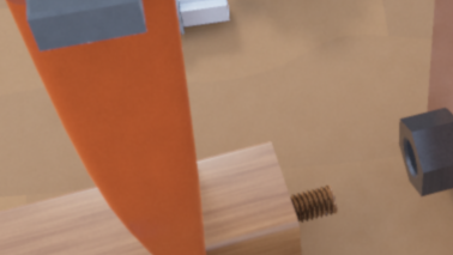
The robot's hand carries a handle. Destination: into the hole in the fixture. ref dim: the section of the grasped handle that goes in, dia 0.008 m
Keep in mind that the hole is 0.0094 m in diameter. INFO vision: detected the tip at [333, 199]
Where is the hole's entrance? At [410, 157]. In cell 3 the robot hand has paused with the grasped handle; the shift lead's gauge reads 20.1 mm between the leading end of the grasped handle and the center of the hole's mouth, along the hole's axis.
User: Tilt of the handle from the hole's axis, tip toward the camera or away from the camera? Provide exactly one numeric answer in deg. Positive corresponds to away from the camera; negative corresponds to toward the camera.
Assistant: 2

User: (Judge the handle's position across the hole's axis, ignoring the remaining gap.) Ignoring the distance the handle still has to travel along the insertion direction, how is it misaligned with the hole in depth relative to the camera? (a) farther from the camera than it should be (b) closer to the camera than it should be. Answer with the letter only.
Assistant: a

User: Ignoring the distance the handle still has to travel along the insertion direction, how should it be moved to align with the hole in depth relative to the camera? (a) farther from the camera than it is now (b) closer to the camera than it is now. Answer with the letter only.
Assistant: b
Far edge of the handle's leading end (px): [330, 199]
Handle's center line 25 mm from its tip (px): [238, 223]
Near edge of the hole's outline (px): [414, 156]
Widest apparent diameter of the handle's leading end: 30 px
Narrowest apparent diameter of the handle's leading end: 5 px
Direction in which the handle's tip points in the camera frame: [0.95, -0.24, 0.19]
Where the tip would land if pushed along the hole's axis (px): [407, 179]
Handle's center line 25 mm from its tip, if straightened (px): [238, 224]
